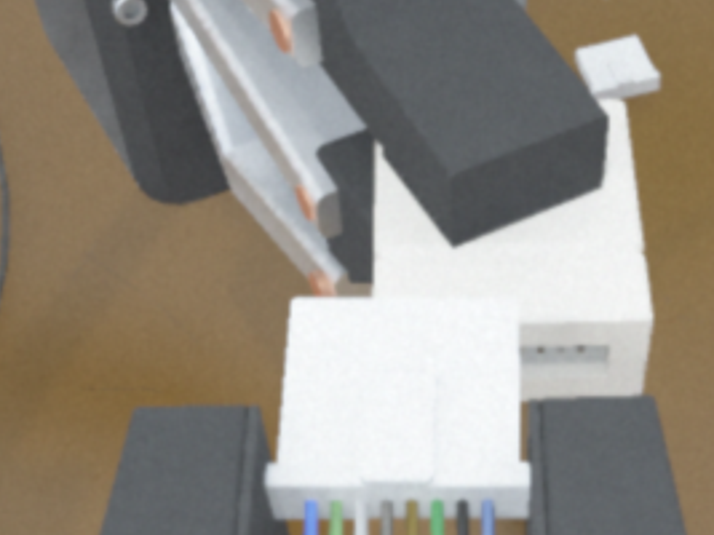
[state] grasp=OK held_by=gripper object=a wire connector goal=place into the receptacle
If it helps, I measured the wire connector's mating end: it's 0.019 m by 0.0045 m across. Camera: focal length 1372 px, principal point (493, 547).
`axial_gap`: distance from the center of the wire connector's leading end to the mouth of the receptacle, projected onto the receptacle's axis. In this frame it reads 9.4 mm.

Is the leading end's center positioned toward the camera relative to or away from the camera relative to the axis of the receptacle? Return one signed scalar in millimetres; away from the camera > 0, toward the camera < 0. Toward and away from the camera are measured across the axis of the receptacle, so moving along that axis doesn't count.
-18.1
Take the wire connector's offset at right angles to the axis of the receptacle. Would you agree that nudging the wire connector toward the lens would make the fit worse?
Yes
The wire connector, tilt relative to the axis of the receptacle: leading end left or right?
Right
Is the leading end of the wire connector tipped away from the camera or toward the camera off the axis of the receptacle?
Toward
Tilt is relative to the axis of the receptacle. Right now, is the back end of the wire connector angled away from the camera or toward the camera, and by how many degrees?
Away from the camera, 4 degrees
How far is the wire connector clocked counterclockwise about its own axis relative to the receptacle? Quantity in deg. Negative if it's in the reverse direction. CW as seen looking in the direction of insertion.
+1
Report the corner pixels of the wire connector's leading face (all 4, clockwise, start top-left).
(292, 296), (517, 295), (517, 328), (299, 329)
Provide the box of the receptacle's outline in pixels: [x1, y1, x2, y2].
[415, 344, 610, 381]
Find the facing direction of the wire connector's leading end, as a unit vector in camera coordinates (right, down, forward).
[0.00, -0.87, 0.49]
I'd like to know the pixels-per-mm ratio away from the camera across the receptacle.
6.5
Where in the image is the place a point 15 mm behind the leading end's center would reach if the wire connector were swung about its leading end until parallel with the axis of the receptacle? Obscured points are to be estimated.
(406, 453)
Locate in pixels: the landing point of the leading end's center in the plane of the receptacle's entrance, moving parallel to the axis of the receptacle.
(406, 234)
